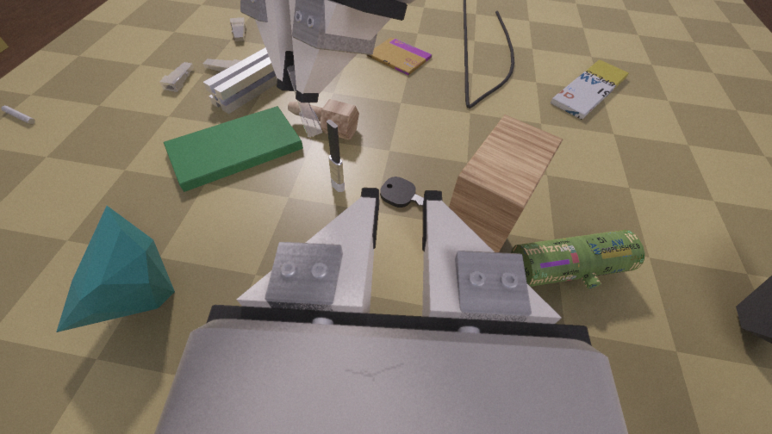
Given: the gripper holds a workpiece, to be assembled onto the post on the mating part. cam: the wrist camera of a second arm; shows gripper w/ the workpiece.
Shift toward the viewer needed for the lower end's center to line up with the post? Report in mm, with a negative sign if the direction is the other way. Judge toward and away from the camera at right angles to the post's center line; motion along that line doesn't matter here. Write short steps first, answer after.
Lower end at [313, 130], post at [332, 123]
Gap along the axis ≈ 4.2 mm
Pushed straight on, it lands at [314, 136]
Its miss has a component of 10.8 px toward the viewer
Scale that way ≈ 1.21 px/mm
Offset = 10.8 / 1.21 = 8.9 mm
=> -8.9
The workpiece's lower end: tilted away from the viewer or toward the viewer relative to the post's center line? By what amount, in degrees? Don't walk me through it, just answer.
12° toward
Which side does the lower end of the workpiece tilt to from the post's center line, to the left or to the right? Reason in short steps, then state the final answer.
Lower end at [313, 130]
30 mm back along its center line: [294, 75]
If it were straight, that would be at [305, 80]
The difference has a component of 11.6 px to the left
At about 2.15 px/mm, that's 11.6 / 2.15 = 5.4 mm
Its back end leans asin(5.4 / 30) = 10° that way, so its lower end points to the right
=> Right
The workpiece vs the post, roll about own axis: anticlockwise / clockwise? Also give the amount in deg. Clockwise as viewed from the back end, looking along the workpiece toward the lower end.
22° clockwise
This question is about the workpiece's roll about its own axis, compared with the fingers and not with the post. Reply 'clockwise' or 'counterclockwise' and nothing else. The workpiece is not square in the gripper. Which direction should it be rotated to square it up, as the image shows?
counterclockwise
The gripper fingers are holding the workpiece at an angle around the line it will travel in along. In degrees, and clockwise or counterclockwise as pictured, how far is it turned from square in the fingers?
22 degrees, clockwise
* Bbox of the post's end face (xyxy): [326, 119, 337, 127]
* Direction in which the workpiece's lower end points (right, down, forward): [0.17, 0.71, 0.69]
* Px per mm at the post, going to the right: 1.8
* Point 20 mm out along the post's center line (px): [329, 93]
